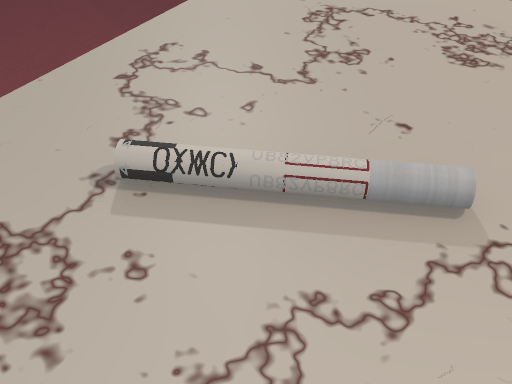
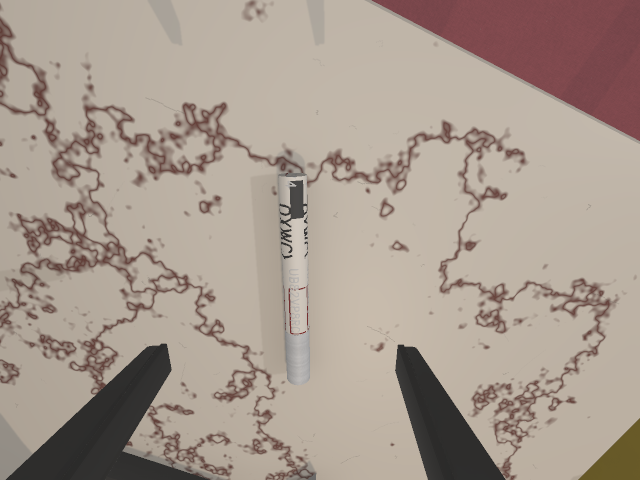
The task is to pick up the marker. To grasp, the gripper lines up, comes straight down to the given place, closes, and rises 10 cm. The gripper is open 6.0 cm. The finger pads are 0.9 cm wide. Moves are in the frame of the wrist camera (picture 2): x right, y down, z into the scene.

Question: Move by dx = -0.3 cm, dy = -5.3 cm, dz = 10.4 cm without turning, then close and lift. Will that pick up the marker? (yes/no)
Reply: yes

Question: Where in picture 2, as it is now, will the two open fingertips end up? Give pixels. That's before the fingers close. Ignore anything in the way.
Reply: [247, 202] and [350, 203]
